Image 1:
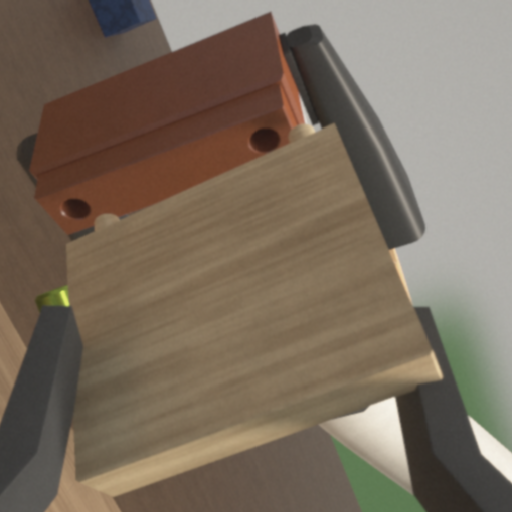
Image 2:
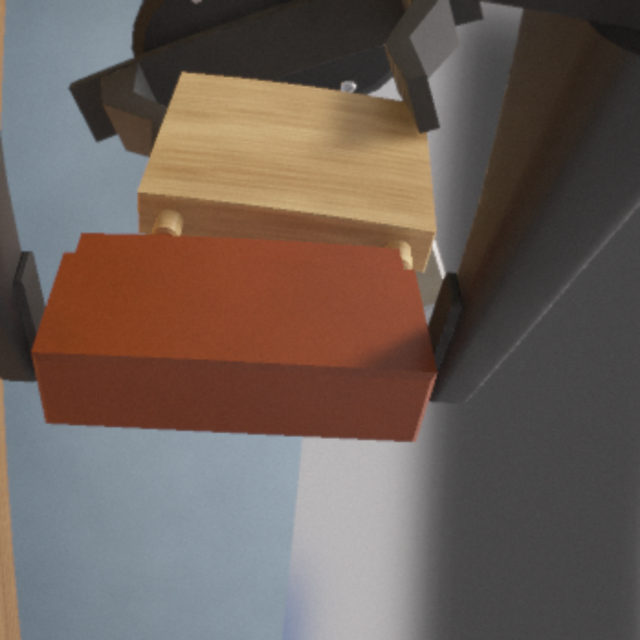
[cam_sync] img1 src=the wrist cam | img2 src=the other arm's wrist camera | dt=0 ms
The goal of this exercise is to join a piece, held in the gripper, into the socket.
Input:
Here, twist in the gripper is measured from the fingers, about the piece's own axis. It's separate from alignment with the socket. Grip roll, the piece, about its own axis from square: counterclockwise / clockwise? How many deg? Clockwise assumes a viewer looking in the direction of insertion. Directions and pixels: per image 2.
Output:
counterclockwise, 23 degrees
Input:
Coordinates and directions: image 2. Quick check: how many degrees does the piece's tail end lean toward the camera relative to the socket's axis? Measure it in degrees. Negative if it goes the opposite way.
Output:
+6
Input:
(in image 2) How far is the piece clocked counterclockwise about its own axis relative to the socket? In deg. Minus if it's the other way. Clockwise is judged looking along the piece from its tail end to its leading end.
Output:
+2
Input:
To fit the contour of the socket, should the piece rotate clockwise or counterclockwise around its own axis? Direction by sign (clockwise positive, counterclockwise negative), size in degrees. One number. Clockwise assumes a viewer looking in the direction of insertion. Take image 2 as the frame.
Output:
+2
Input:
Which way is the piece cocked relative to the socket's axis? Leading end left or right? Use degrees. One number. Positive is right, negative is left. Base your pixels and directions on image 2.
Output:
-5
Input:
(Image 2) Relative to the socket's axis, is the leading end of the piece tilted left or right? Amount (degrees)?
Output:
left, 5 degrees
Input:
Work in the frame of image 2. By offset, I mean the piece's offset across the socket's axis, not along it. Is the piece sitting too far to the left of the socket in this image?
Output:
No
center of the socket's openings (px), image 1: (166, 176)
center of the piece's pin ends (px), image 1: (200, 177)
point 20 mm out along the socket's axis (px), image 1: (166, 243)
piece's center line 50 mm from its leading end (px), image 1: (247, 391)
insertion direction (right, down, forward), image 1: [-0.07, -0.75, 0.66]
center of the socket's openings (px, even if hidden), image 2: (239, 265)
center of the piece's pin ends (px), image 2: (281, 254)
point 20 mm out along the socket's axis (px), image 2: (242, 208)
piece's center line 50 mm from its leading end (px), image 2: (299, 118)
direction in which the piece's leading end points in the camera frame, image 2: [-0.13, 0.80, -0.58]
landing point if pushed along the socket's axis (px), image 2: (281, 268)
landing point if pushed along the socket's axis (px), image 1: (199, 163)
